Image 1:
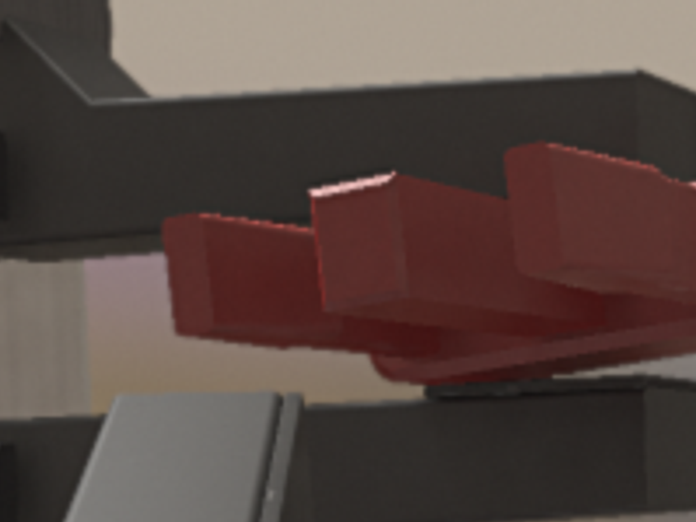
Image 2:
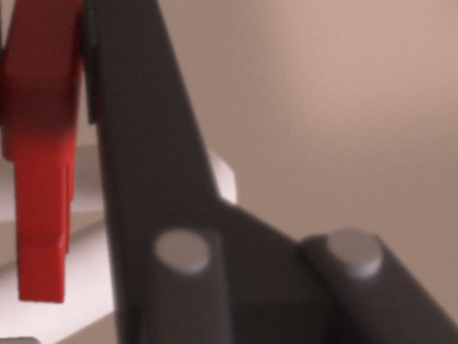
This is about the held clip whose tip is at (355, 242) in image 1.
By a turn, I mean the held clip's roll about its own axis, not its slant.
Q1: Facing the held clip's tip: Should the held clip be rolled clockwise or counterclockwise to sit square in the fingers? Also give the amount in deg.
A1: Clockwise, 6 deg
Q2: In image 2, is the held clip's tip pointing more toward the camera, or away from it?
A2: Away
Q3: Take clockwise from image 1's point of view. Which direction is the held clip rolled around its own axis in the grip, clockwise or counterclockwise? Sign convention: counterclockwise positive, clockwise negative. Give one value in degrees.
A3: +6
